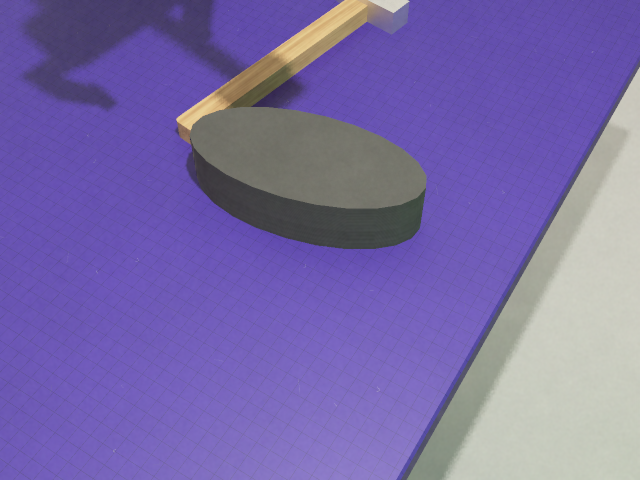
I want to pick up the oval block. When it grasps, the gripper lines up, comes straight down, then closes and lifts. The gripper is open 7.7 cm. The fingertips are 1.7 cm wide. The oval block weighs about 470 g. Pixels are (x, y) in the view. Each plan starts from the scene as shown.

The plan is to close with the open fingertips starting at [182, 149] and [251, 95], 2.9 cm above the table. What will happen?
It slips out as the fingers close.

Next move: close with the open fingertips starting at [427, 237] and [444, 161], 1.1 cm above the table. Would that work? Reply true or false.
false
